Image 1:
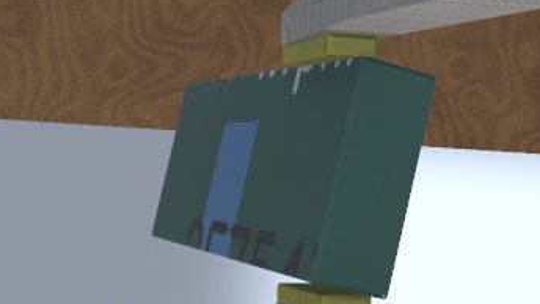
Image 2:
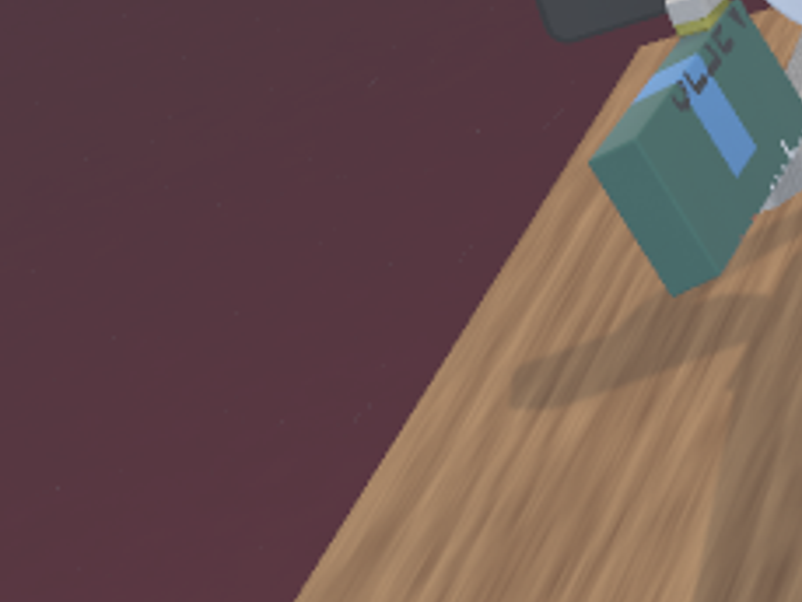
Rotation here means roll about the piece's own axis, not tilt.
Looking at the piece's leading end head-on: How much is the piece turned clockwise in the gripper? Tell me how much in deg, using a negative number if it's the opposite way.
-12

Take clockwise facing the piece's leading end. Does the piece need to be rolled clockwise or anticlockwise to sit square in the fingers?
Clockwise

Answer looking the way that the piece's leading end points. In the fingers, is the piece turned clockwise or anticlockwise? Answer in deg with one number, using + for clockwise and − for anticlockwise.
12

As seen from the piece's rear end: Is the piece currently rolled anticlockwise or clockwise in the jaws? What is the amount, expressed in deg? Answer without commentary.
12 deg clockwise
